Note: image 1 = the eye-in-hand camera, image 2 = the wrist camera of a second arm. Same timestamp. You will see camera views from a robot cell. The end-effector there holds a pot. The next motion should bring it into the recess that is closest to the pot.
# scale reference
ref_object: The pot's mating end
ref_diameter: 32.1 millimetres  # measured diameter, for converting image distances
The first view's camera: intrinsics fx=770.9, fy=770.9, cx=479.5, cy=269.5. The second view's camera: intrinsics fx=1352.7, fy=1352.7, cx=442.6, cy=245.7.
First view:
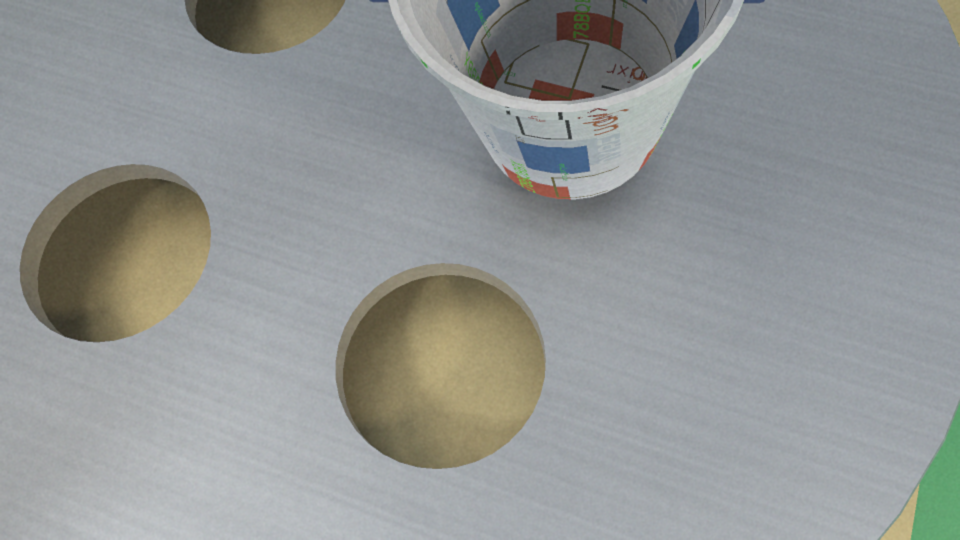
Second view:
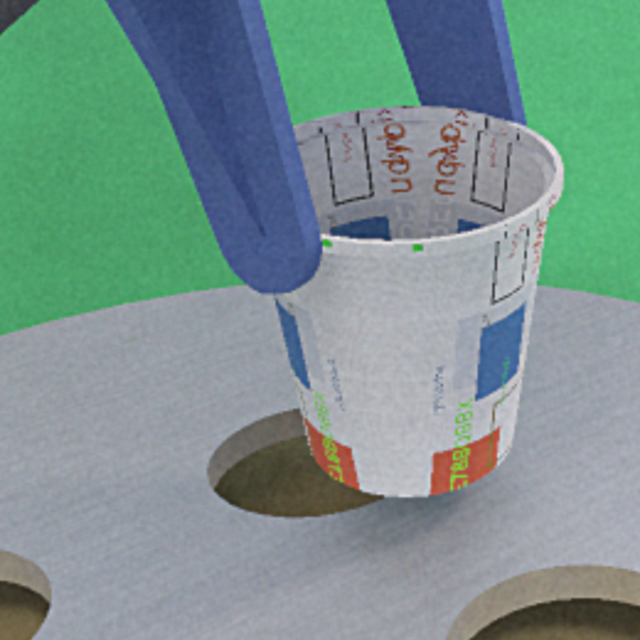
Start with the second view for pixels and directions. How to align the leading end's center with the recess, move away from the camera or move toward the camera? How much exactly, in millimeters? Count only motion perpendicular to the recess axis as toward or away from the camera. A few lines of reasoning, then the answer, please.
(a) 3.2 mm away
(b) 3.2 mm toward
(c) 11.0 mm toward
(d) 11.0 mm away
The second view: leading end at (411, 431), recess at (316, 456)
The first view: leading end at (571, 115), recess at (558, 60)
Let g be the gap along the axis, d the offset away from the second view's camera, and s the offset to the right in the second view
s ≈ 15.5 mm
In the second view it looks 1.9 mm out along the axis: 0.87 g + 0.5 d - 0.02 s = 1.9
In the first view it looks 2.8 mm across the axis (right is positive): 0.72 d + 0.69 s = 2.8
Solving: g = 8.8 mm, d = -11.0 mm
So: d
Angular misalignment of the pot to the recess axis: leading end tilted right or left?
left
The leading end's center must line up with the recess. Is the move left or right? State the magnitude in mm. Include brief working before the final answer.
Leading end at (411, 431), recess at (316, 456)
Gap along the axis ≈ 8.8 mm
Pushed straight in, it lands at (415, 480)
Its miss has a component of 95.6 px right
Scale that way ≈ 6.16 px/mm
Offset = 95.6 / 6.16 = 15.5 mm
So: left, 15.5 mm
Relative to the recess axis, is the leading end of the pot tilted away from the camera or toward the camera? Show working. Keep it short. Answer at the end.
Leading end at (411, 431)
30 mm back along its center line: (404, 264)
If it were straight, that would be at (395, 255)
The difference has a component of 9.2 px toward the camera
At about 2.55 px/mm, that's 9.2 / 2.55 = 3.6 mm
Its tail end leans asin(3.6 / 30) = 7° that way, so its leading end points away from the camera
So: away
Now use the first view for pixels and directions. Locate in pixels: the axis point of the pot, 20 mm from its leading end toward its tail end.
(568, 56)
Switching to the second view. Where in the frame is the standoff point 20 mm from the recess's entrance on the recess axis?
(304, 348)
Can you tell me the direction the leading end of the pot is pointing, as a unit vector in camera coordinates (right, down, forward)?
[0.02, 0.88, 0.47]
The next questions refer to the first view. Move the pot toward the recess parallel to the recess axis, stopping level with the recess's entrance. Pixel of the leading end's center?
(568, 141)
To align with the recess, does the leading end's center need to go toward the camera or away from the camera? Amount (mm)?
away, 18.7 mm
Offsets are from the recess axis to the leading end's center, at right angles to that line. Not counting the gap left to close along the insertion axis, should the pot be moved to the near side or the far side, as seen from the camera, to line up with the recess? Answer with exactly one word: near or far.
far
